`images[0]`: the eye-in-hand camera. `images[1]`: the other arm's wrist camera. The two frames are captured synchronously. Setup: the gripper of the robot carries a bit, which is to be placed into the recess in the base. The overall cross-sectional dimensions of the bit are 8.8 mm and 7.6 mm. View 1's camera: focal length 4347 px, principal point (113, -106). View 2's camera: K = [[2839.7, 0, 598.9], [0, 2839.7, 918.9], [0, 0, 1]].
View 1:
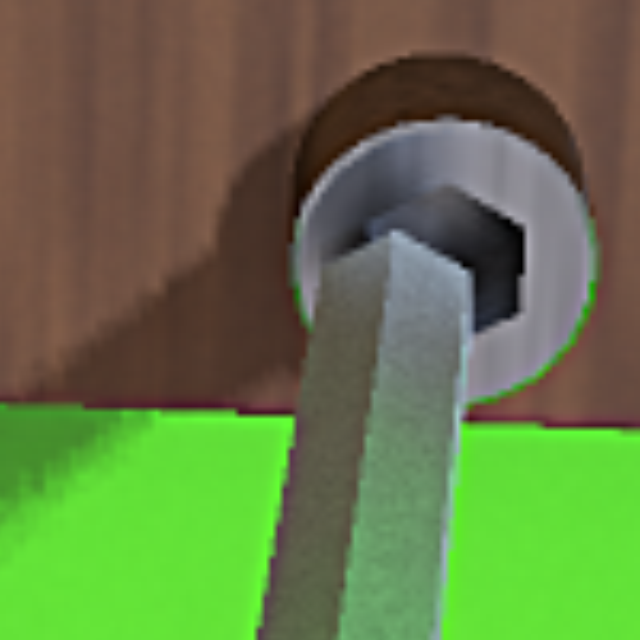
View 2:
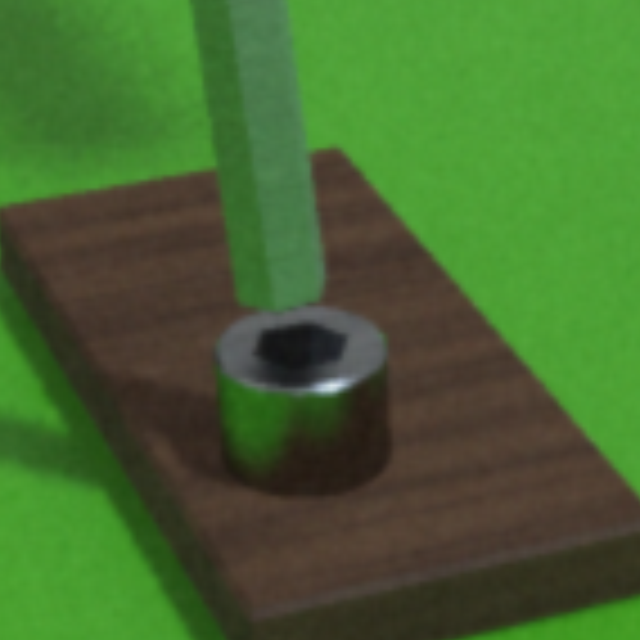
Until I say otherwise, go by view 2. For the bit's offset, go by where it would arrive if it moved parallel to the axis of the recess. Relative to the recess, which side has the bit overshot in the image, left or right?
Left
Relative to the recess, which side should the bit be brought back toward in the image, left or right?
Right
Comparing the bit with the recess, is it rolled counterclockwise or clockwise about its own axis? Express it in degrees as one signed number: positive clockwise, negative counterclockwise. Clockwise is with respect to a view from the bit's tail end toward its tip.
-3
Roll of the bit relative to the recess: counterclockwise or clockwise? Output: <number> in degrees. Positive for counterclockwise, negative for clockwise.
3
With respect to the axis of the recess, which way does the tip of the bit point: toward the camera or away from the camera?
toward
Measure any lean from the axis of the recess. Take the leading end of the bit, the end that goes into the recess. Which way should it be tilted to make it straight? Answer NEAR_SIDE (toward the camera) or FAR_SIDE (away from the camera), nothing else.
FAR_SIDE
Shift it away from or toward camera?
Toward
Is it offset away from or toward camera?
Away
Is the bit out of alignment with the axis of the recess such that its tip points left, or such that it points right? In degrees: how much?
right, 5°
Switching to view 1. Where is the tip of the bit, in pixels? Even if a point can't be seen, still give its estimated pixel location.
(396, 303)
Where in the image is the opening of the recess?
(444, 267)
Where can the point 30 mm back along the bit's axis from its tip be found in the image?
(358, 580)
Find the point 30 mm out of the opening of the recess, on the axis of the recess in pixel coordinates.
(465, 501)
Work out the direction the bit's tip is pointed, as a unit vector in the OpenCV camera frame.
[0.12, -0.33, 0.94]
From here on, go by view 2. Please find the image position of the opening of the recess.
(300, 345)
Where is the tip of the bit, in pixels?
(283, 295)
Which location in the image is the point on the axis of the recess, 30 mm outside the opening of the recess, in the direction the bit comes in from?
(282, 35)
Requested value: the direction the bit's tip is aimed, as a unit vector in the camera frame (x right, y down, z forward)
[0.07, 0.79, 0.61]
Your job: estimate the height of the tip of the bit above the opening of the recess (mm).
4.0 mm
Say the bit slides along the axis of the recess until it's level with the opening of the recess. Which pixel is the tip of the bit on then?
(285, 334)
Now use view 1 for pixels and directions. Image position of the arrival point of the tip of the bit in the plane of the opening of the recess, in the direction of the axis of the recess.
(394, 276)
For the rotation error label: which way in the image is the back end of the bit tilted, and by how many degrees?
Left, 5°
